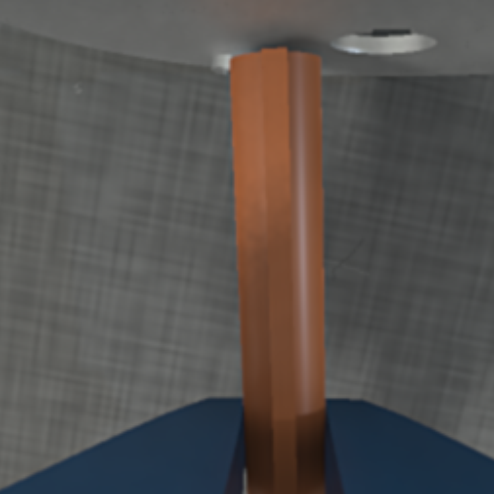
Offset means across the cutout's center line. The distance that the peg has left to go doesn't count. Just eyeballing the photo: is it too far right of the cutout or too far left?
It's too far left.
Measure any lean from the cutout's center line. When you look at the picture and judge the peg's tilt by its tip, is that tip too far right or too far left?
The tip is too far left.
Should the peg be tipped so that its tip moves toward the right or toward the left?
Its tip should move toward the right.
